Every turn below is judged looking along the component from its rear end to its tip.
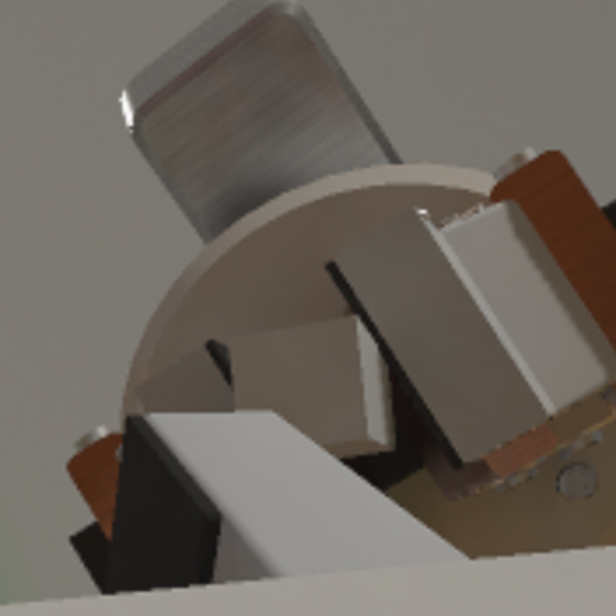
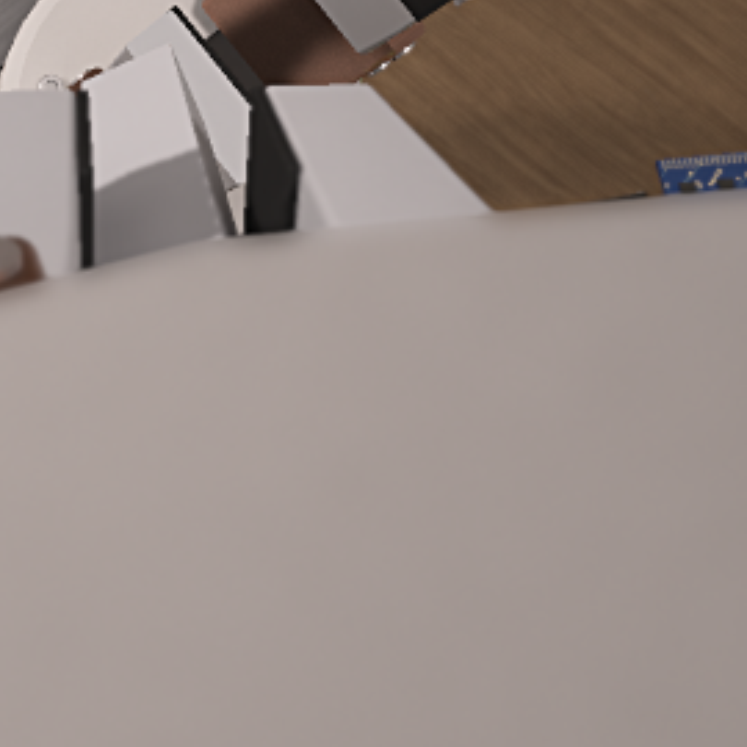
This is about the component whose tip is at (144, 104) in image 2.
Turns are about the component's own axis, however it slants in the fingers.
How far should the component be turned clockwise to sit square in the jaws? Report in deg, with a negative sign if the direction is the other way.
24
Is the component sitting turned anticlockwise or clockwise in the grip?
anticlockwise
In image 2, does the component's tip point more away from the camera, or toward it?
away
